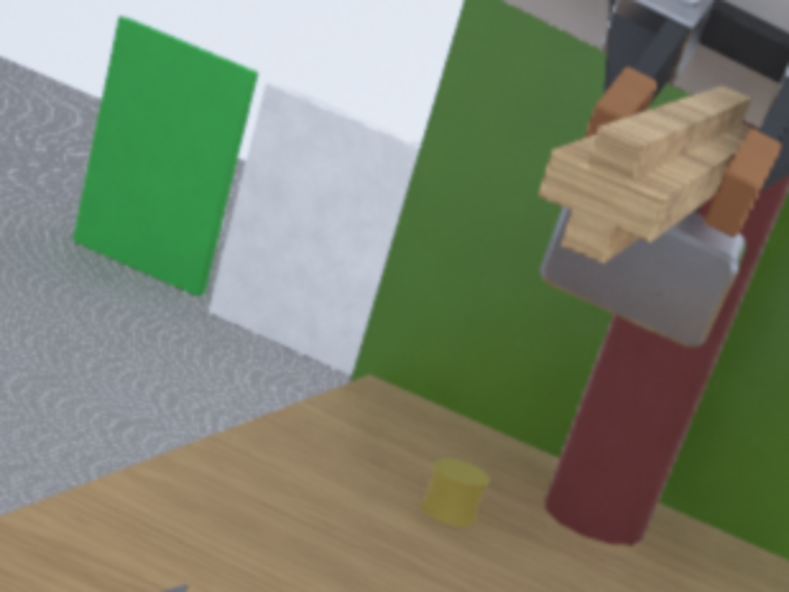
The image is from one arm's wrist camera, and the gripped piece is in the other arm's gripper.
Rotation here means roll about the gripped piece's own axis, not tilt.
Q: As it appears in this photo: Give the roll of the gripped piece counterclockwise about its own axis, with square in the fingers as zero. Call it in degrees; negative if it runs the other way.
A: 5
